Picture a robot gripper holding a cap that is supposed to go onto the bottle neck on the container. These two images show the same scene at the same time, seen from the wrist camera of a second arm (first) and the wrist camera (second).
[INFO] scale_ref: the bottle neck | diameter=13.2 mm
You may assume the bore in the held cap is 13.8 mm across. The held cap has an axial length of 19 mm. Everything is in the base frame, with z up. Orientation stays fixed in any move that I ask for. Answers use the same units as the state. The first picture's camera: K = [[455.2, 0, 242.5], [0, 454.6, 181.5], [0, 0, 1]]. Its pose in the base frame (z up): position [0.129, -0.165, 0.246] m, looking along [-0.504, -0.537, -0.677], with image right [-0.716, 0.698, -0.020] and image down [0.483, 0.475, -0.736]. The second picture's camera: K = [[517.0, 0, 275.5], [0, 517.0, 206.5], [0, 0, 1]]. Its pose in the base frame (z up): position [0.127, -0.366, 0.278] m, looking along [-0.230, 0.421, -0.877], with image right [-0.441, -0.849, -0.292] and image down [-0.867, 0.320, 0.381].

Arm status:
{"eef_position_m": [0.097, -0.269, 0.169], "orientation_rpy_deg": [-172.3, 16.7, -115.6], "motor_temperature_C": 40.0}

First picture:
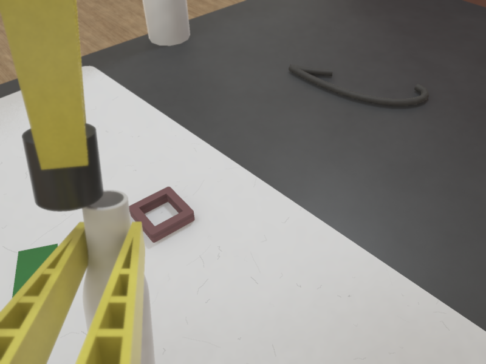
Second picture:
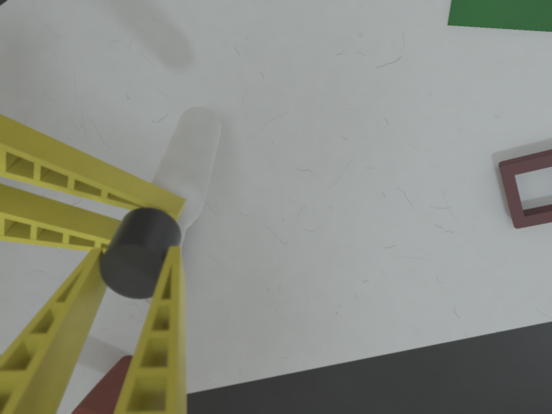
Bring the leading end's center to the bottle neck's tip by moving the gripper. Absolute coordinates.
[0.089, -0.264, 0.166]
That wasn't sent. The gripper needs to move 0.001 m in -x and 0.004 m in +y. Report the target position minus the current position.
[-0.001, 0.004, 0.000]
